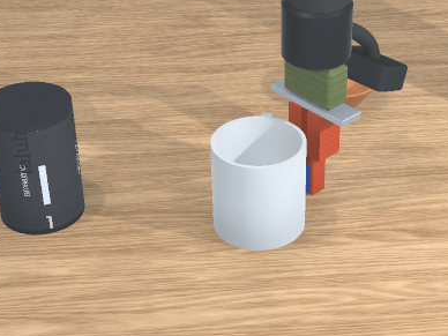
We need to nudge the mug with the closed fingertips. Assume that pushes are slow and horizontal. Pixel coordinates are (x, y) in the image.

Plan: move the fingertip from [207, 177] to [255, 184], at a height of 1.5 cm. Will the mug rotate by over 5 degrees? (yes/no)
yes
